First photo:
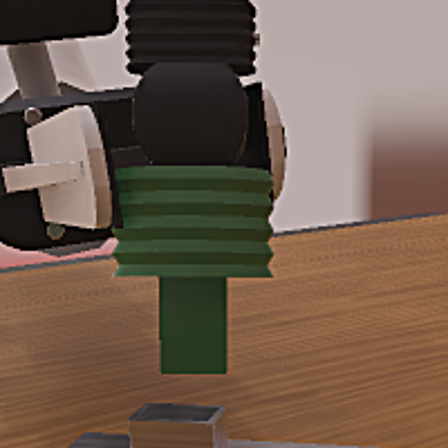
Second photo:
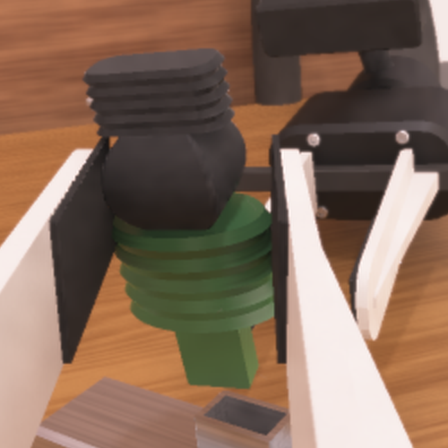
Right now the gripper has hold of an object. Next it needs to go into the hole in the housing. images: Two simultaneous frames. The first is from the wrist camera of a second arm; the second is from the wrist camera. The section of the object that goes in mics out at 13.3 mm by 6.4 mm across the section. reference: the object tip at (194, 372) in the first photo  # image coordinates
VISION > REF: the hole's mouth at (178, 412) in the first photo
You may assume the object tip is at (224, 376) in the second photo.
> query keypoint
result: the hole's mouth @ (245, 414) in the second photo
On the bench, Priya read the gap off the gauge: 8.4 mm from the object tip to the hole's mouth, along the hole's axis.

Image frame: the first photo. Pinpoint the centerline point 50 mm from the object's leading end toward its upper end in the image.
(191, 107)

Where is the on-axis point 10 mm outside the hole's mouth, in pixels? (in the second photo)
(241, 371)

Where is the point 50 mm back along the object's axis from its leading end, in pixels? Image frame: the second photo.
(173, 156)

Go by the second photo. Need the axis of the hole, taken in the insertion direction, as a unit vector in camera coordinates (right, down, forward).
[0.07, 0.96, 0.26]

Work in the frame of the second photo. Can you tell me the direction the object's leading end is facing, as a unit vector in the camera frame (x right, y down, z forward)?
[0.16, 0.89, 0.41]

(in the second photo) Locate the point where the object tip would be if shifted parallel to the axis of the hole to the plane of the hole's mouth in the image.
(227, 412)

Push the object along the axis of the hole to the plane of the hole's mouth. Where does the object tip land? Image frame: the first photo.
(196, 412)

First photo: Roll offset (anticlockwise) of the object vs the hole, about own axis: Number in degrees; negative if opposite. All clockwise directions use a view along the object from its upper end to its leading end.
15.1

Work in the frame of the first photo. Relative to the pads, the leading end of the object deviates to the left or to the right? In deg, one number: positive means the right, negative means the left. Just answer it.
-9.5

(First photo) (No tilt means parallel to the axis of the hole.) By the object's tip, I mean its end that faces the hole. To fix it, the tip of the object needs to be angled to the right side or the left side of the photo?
It needs to be angled to the right side.

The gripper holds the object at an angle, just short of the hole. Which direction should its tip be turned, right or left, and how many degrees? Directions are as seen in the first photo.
Right, 3.1 degrees

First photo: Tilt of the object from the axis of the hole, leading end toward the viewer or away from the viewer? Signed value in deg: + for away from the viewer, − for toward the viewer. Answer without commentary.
-10.5

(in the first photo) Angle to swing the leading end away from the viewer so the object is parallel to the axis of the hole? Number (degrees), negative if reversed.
10.5

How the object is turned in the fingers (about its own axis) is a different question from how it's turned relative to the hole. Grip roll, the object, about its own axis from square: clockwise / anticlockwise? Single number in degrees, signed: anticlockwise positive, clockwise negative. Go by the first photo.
-15.8

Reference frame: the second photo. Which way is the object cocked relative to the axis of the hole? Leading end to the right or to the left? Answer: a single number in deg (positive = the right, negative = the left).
6.1
